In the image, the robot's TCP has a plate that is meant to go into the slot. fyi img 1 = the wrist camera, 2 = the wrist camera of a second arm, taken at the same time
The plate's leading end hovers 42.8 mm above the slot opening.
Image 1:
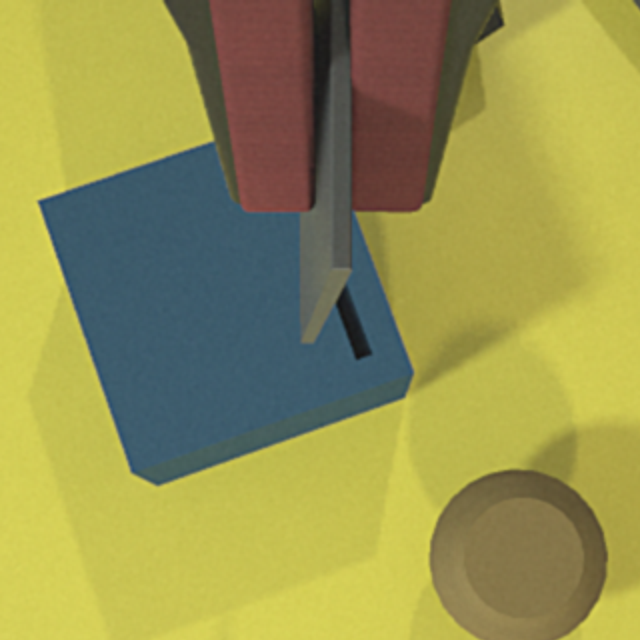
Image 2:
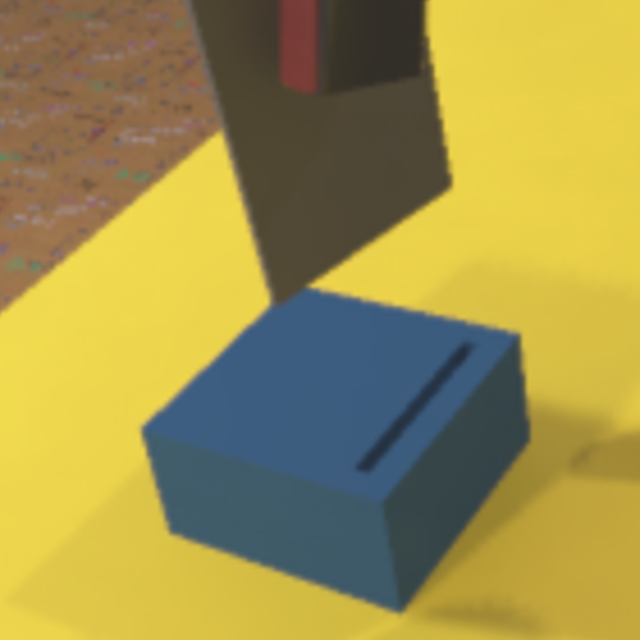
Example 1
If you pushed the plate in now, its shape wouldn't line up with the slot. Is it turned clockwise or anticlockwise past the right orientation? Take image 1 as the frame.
It's turned clockwise past it.

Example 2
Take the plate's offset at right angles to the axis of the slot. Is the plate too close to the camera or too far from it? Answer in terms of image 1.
Too close

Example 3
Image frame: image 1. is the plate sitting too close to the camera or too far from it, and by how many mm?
too close to the camera, 5.5 mm

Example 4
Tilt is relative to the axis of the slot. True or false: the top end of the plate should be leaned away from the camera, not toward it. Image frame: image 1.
True

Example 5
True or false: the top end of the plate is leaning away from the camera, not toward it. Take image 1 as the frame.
False

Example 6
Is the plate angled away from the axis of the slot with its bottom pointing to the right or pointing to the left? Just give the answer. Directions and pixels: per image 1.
Left

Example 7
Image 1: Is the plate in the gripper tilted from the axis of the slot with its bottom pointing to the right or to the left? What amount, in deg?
4° left

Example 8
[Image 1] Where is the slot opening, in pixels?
(325, 252)

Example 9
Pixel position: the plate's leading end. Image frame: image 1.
(306, 206)

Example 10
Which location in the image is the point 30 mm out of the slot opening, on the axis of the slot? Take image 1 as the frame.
(323, 202)

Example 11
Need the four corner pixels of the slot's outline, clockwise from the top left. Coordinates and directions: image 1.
(278, 151), (295, 145), (373, 354), (356, 360)

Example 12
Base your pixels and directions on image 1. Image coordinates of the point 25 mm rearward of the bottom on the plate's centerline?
(315, 166)

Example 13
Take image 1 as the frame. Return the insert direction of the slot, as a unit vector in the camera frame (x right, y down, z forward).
[-0.02, 0.09, 1.00]

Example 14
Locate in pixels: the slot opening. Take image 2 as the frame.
(419, 403)

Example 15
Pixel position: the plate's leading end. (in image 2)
(364, 244)

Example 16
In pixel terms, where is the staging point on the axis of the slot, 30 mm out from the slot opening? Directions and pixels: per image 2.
(402, 289)

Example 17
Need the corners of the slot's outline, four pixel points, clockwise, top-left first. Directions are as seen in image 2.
(464, 340), (479, 343), (369, 473), (353, 468)

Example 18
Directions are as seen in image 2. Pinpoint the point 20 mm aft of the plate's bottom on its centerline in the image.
(347, 166)

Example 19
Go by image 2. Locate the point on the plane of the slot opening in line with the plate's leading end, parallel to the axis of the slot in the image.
(391, 410)

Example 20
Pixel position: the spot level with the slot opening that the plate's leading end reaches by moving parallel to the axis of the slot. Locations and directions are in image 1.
(312, 277)

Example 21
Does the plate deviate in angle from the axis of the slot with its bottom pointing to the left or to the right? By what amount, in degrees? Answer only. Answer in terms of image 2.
3° right

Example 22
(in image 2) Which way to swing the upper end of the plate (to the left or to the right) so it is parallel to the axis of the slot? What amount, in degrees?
3° right
